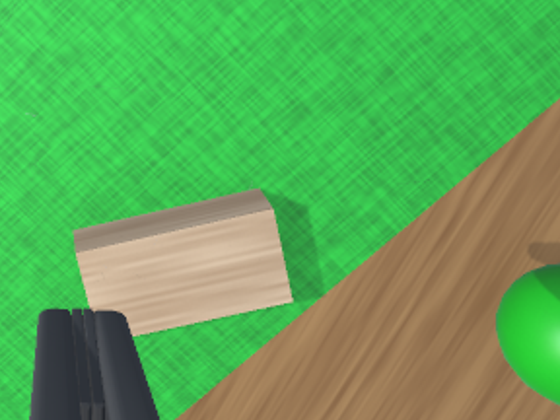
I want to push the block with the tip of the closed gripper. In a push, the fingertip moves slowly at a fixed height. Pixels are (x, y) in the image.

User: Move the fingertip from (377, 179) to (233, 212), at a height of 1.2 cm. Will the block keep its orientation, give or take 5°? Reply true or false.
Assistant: false
